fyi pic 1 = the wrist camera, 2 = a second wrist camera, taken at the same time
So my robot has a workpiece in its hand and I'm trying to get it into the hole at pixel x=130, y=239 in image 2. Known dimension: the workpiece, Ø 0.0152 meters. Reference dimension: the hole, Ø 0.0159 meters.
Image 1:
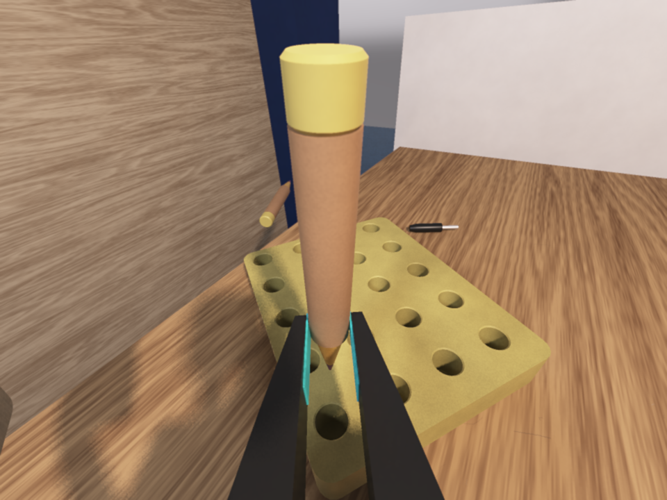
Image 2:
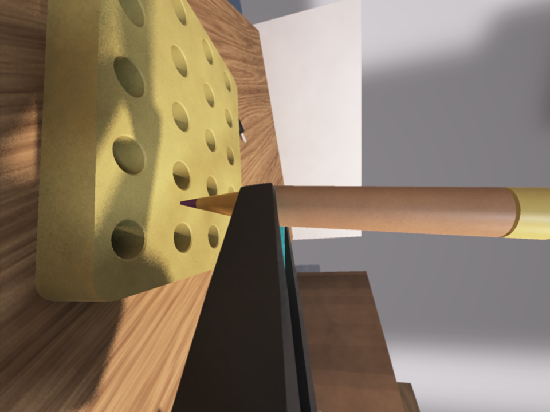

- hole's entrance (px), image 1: [331, 420]
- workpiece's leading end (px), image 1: [330, 368]
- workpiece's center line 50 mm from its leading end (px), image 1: [328, 304]
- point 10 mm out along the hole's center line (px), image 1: [330, 410]
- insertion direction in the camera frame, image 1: [0.04, 0.79, 0.61]
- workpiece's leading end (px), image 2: [181, 203]
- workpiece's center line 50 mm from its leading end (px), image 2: [300, 206]
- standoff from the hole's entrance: 18.5 mm
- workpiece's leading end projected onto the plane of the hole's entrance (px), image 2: [143, 206]
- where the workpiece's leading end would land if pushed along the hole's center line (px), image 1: [331, 388]
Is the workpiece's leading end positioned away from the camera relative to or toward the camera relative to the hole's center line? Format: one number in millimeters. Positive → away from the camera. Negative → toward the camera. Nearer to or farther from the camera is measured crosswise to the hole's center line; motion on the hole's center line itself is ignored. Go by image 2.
7.9
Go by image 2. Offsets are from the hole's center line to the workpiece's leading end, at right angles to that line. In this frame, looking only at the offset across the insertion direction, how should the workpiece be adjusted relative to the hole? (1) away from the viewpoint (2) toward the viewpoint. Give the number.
2
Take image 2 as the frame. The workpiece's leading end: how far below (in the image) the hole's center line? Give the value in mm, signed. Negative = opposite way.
-13.1
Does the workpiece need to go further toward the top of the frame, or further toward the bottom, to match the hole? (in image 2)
Further toward the bottom
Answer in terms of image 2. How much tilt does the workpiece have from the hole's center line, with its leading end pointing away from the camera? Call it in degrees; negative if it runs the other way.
1
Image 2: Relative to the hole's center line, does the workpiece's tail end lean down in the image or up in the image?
down
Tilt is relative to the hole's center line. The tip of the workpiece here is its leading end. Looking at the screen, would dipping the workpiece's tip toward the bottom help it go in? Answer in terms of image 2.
Yes
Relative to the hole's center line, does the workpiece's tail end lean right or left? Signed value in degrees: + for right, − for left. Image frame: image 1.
2
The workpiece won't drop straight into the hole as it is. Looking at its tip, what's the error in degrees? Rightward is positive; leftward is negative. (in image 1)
-2°
